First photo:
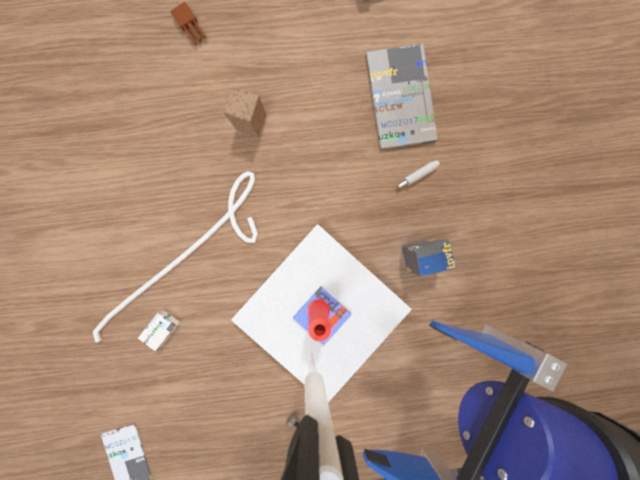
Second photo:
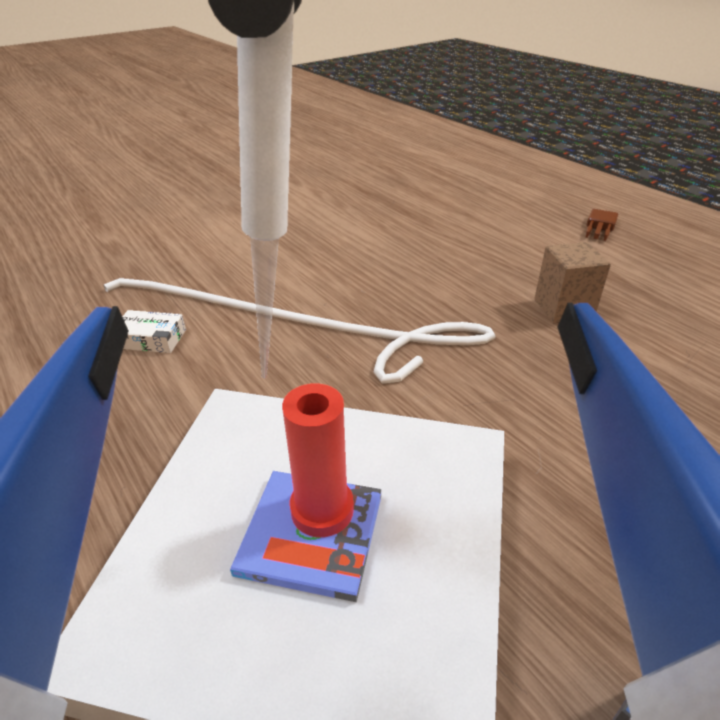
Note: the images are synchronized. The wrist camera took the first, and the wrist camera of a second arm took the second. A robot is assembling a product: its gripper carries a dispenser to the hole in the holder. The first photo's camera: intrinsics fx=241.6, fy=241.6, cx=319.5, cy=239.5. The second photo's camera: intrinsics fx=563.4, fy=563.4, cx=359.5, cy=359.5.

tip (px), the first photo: [310, 350]
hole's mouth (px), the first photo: [319, 330]
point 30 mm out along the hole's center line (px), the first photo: [320, 346]
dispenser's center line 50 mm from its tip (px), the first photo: [314, 383]
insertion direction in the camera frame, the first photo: [-0.02, -0.01, 1.00]
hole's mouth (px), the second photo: [312, 403]
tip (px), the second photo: [264, 377]
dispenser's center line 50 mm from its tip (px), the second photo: [264, 221]
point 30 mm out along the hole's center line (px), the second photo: [305, 324]
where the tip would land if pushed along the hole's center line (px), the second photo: [268, 403]
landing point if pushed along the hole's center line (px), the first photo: [310, 344]

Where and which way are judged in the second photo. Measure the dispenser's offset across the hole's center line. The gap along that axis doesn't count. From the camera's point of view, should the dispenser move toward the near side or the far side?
Toward the near side.

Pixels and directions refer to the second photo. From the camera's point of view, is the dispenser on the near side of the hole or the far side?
The far side.

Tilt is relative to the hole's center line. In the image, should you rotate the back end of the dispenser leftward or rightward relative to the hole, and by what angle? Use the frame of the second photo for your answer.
Leftward, 7°

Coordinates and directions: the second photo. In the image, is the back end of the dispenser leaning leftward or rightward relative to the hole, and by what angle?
Rightward, 7°
